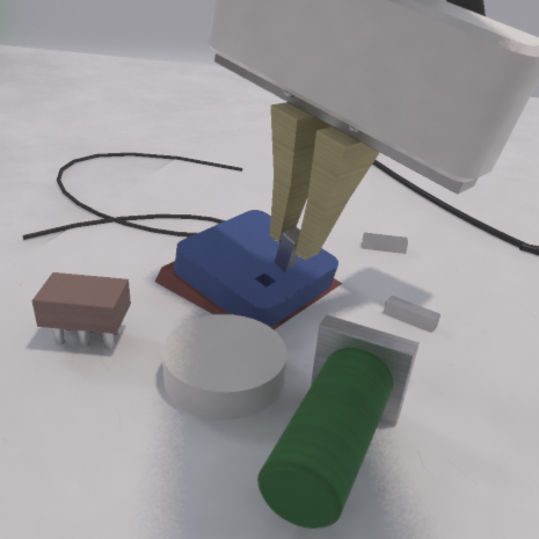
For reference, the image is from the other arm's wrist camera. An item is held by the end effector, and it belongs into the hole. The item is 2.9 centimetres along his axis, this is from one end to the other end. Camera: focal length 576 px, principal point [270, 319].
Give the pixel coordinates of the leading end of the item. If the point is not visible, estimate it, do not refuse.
[284, 263]
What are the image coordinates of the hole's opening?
[265, 279]
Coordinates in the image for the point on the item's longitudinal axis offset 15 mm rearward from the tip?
[289, 249]
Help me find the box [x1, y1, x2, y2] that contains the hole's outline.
[254, 273, 276, 287]
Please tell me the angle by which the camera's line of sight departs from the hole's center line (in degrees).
53
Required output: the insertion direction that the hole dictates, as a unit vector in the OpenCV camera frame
[-0.20, 0.73, 0.65]
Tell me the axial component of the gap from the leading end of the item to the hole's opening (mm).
10.5
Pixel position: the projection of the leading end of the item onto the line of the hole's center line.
[269, 264]
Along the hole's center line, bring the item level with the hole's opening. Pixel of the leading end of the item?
[280, 279]
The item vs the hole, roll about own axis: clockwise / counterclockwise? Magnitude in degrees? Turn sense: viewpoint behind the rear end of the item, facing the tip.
Can't tell exactly from this view: somewhere between 26° clockwise and 3° counterclockwise. I'd look again from closer, or from another side.
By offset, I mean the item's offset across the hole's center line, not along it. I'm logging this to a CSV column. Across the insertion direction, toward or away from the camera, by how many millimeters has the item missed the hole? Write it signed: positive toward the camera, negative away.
-3.7
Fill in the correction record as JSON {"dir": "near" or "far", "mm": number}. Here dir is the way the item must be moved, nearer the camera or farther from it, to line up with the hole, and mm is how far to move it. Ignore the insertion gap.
{"dir": "near", "mm": 3.7}
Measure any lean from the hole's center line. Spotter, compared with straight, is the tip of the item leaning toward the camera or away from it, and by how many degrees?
Away from the camera, 24°
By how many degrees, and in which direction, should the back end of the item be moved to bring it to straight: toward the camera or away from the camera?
24°, away from the camera
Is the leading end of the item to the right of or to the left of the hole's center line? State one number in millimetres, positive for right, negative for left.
+7.7
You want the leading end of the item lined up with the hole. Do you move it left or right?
left
